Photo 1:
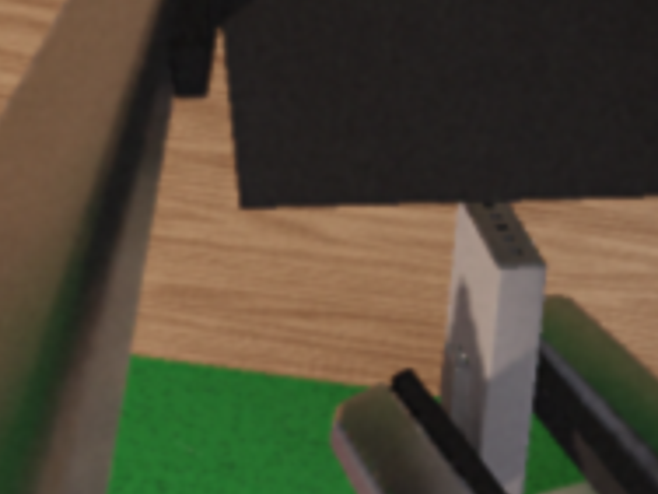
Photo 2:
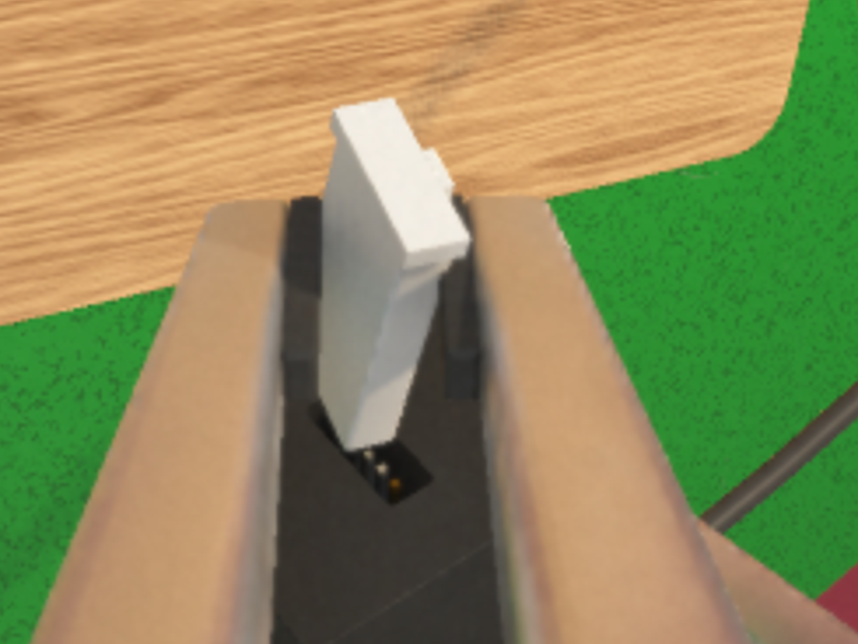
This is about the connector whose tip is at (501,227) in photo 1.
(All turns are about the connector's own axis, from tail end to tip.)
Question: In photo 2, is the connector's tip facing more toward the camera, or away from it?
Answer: Away
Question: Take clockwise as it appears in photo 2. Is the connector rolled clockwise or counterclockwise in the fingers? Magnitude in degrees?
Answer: 22 degrees counterclockwise
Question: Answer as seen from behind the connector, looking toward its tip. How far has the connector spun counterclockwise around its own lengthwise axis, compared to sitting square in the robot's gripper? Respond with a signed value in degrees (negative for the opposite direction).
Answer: +22
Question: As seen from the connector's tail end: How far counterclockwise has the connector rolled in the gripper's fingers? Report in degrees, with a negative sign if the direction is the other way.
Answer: +22
